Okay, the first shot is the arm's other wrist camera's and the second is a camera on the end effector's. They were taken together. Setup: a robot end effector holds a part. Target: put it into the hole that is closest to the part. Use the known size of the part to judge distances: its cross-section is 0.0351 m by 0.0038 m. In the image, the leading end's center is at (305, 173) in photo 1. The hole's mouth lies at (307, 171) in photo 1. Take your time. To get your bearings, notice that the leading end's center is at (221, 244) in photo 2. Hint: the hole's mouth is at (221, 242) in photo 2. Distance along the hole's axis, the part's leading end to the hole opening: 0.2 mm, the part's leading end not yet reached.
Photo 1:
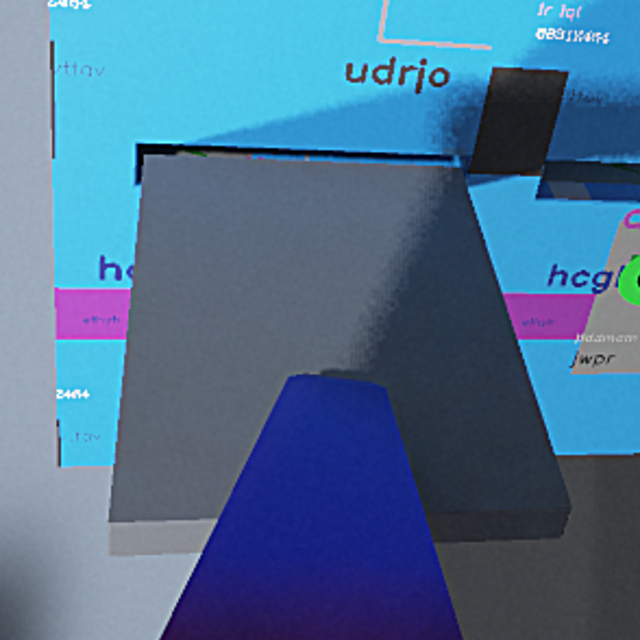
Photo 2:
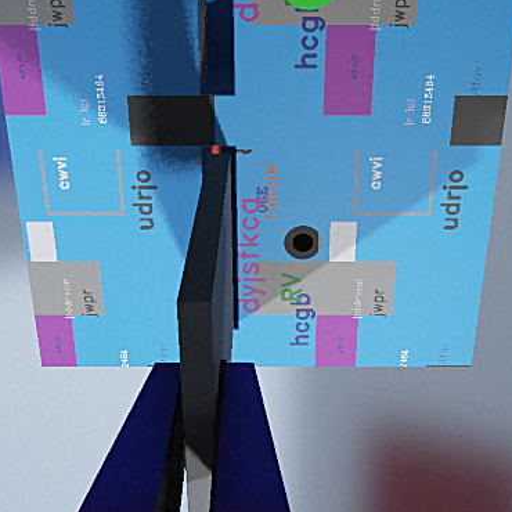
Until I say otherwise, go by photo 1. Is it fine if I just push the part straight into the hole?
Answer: Yes. It's lined up and straight, so slide it straight in.
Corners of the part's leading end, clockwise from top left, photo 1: (144, 153), (460, 165), (454, 192), (143, 181)
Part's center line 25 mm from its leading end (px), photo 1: (324, 333)
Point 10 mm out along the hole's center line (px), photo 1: (314, 228)
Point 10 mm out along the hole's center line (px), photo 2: (217, 271)
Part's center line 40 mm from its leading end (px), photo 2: (203, 395)
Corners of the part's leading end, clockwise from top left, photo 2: (208, 152), (230, 152), (233, 326), (213, 326)
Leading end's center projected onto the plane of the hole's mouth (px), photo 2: (221, 243)
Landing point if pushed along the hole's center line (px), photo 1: (305, 172)
